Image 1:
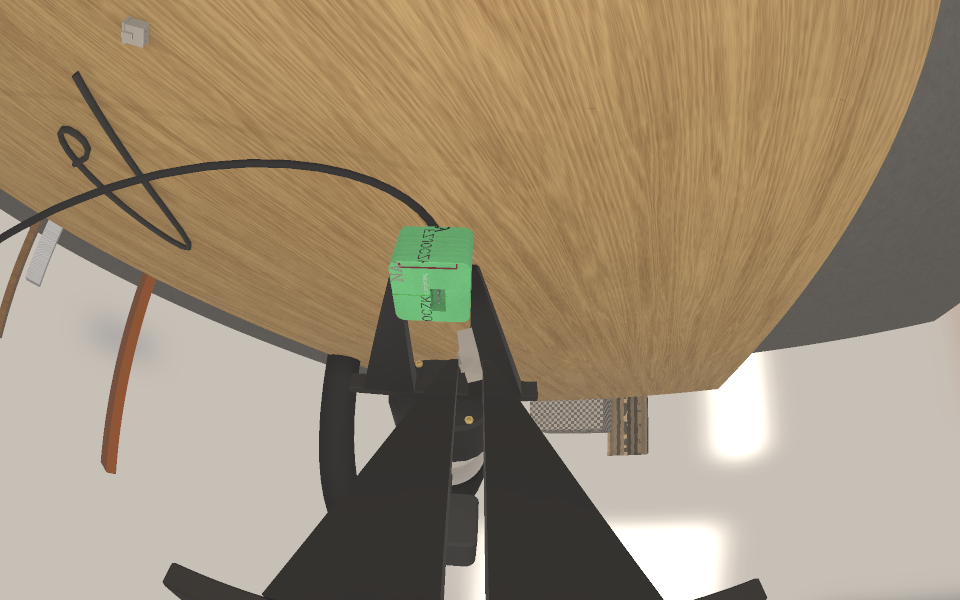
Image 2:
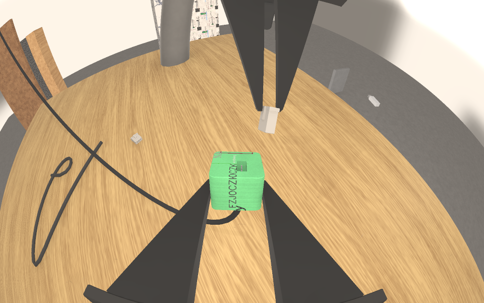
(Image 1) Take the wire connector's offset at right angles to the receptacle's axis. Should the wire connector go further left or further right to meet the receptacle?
left
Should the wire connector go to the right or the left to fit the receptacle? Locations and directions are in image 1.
It should go to the left.
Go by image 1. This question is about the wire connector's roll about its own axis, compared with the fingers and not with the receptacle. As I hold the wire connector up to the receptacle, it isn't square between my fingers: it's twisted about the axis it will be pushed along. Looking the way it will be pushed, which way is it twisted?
Counterclockwise
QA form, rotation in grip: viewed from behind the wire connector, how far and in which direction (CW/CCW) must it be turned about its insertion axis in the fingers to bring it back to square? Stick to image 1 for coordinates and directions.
14° CW
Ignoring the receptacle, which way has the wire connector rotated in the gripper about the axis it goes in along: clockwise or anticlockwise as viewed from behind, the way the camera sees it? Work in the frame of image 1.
anticlockwise
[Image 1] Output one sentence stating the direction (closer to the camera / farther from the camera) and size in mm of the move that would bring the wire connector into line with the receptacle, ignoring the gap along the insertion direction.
Move it 2 mm farther from the camera.
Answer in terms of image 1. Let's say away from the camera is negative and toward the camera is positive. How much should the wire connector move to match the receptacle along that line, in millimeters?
-2 mm
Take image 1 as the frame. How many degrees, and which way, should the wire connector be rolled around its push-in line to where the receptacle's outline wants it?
13° clockwise.
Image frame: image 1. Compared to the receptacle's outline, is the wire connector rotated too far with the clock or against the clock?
against
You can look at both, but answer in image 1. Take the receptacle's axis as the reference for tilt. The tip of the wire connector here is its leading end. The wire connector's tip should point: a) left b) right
b
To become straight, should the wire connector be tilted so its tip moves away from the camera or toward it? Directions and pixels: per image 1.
It should be tilted so its tip moves toward the camera.
